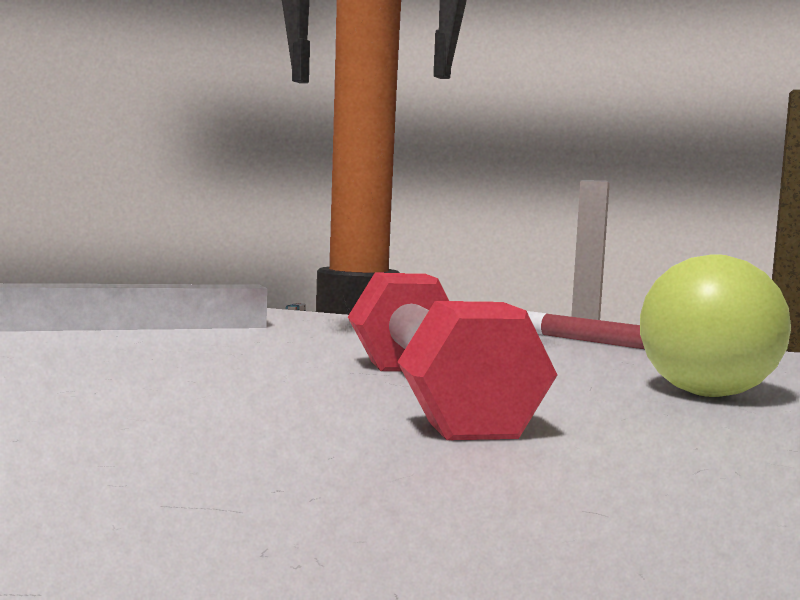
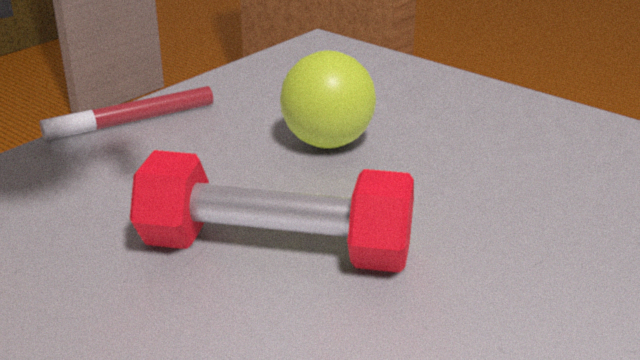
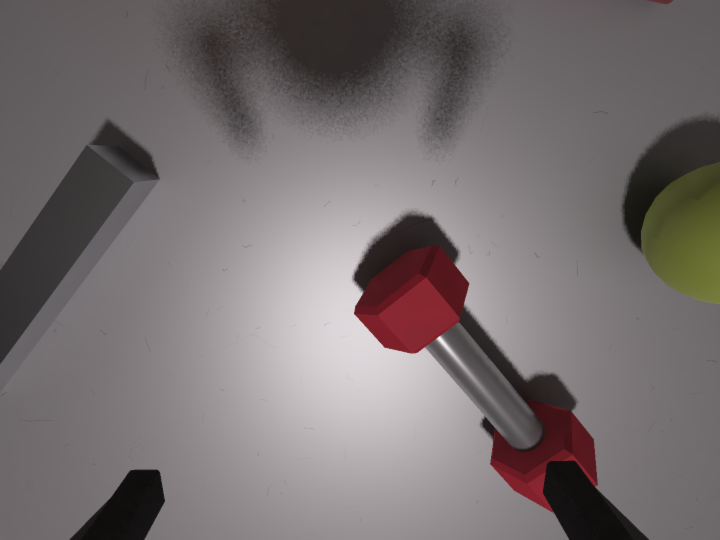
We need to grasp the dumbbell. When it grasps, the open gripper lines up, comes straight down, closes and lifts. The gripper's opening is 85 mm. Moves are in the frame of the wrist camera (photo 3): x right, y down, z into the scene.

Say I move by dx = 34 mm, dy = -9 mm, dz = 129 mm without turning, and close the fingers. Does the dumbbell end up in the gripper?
No

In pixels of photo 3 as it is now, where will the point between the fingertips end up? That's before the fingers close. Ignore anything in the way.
(420, 339)

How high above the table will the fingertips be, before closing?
35 mm
